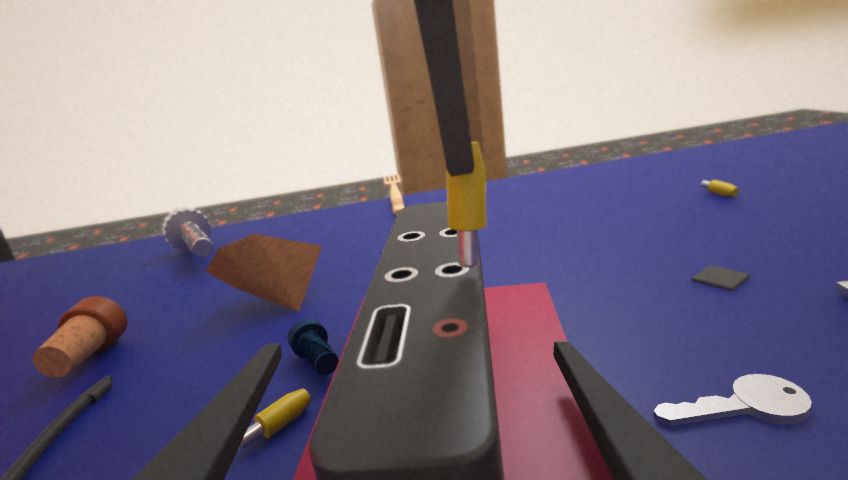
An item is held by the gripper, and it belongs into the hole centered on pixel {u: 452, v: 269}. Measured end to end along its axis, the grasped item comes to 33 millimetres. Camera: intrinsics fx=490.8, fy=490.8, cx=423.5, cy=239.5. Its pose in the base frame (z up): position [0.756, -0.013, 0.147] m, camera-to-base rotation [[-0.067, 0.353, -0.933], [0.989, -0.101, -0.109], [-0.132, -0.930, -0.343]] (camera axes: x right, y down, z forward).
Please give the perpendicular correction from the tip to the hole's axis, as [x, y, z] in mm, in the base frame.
[-5.3, -4.8, 0.0]
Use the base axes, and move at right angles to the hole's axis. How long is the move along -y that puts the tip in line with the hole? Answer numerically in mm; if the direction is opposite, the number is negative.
4.8
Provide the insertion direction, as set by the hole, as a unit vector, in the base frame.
[0.00, 0.00, -1.00]
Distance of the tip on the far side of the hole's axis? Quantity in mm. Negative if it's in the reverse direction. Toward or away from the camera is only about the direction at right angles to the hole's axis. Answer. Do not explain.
-5.5
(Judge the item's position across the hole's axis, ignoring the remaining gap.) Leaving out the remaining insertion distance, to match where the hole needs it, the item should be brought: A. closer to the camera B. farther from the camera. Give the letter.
B
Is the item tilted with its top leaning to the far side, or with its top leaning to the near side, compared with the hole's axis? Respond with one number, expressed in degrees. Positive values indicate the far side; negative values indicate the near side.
7.3
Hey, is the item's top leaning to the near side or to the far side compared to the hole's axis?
far side
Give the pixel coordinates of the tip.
(468, 265)
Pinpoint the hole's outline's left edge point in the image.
(441, 270)
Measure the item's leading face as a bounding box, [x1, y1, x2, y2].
[461, 263, 475, 267]
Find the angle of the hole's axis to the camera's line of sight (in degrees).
66.1
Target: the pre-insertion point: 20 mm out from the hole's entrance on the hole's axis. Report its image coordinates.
(443, 203)
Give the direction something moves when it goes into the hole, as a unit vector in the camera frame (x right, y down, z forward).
[0.13, 0.93, 0.34]
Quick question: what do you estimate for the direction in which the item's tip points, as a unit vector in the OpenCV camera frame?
[0.04, 0.97, 0.23]
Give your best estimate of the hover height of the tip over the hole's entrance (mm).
3.1
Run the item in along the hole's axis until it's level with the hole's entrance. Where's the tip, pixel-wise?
(469, 275)
